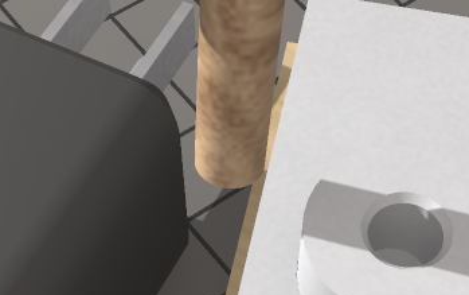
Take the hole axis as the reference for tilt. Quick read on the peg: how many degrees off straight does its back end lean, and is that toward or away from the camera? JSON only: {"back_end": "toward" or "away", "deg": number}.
{"back_end": "away", "deg": 8}
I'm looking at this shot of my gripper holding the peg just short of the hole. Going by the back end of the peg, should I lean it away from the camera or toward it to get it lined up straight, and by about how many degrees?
Toward the camera, 8°
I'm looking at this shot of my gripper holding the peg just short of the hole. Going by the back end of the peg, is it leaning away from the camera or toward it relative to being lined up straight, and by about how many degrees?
Away from the camera, 8°
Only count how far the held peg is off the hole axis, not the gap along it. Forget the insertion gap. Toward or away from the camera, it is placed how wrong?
Too far away from the camera
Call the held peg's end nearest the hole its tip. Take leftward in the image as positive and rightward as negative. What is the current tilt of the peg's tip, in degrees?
3°
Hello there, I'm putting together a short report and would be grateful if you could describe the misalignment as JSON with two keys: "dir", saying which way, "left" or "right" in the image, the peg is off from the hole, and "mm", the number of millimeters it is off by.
{"dir": "left", "mm": 17.1}
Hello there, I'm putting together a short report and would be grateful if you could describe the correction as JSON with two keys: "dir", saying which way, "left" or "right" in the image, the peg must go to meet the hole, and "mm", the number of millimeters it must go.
{"dir": "right", "mm": 17.1}
